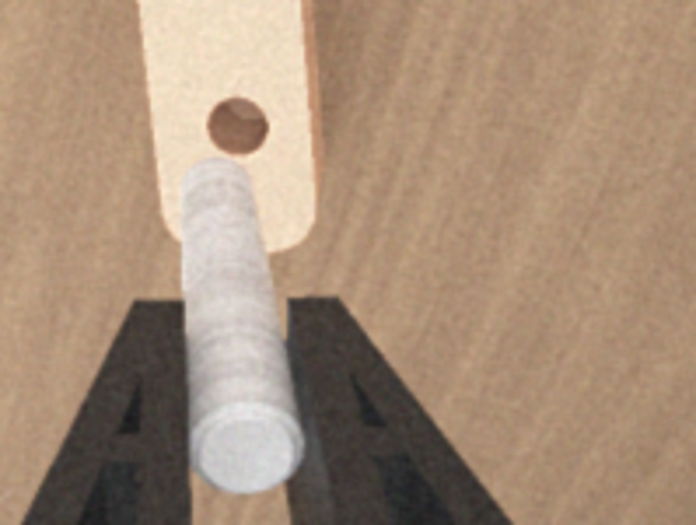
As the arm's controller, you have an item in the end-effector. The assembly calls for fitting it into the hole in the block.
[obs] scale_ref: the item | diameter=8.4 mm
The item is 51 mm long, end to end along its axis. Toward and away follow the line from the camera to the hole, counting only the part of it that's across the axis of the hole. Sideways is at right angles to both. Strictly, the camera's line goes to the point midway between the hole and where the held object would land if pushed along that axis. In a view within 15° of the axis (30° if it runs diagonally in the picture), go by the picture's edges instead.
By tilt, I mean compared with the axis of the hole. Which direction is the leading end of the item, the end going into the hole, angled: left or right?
left

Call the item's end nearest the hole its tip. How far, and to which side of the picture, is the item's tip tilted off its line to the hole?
11° to the left

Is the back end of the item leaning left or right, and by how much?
Right, 11°

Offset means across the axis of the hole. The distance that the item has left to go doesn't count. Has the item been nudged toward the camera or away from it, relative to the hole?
Toward it

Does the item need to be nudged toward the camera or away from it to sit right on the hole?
Away from it

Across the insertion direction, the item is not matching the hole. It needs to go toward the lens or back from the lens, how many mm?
Back from the lens, 3 mm.
